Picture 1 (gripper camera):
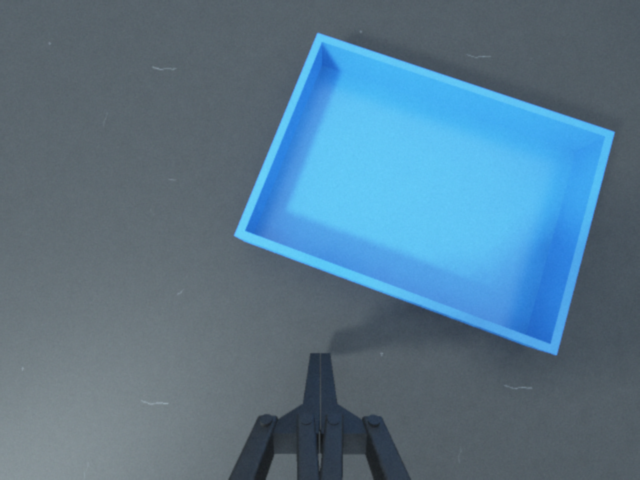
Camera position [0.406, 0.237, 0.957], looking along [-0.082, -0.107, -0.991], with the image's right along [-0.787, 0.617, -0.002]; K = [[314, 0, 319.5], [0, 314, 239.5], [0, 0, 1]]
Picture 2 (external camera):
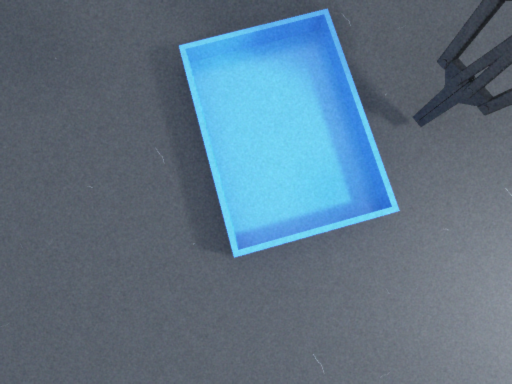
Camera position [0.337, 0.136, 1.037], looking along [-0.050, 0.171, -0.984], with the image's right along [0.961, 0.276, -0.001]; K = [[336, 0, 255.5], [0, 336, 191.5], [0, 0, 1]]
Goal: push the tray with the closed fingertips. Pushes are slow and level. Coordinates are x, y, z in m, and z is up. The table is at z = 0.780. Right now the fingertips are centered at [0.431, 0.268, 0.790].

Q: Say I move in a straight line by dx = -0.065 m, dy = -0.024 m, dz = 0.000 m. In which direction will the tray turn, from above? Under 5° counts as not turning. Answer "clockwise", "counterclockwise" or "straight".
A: straight
